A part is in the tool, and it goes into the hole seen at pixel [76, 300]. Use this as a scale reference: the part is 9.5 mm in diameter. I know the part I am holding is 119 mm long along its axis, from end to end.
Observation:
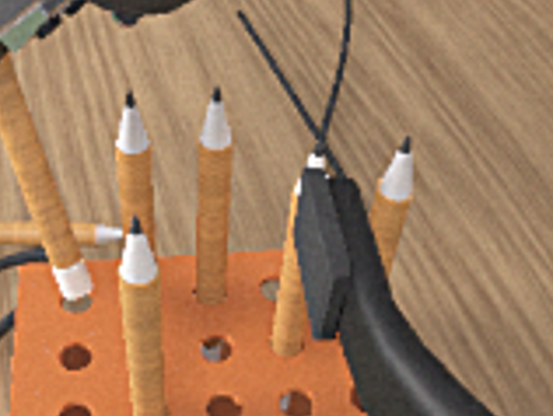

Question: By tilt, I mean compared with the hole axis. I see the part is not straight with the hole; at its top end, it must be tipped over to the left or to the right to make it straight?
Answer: It must be tipped to the right.

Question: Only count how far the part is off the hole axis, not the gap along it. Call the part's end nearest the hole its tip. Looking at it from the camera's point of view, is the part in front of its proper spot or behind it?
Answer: front

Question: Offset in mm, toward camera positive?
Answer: 9 mm

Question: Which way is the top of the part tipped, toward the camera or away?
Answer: away
